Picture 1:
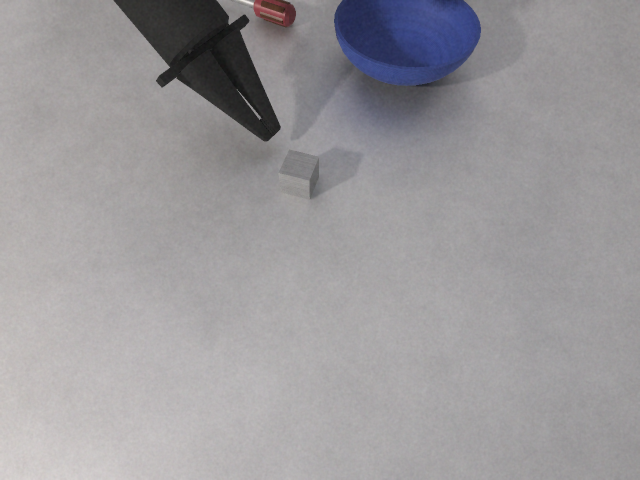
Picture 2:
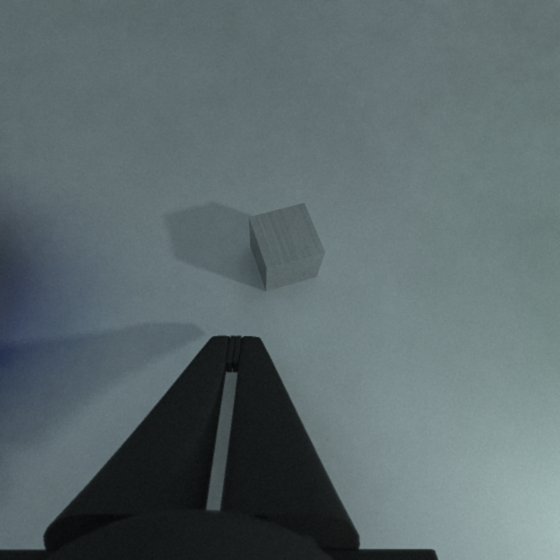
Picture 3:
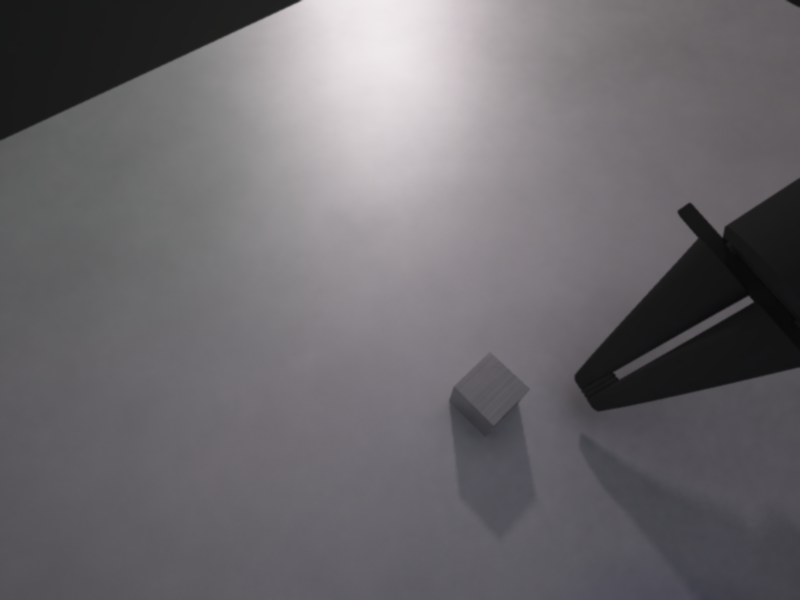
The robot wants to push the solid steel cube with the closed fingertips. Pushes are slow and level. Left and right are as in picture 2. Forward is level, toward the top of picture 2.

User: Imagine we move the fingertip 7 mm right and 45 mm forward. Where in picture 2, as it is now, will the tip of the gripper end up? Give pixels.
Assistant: [257, 232]

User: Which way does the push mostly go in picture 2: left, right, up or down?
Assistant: up

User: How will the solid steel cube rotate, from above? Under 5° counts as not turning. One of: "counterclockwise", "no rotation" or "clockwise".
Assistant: clockwise

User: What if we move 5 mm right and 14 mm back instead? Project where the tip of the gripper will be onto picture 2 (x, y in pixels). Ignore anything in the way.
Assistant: [247, 378]
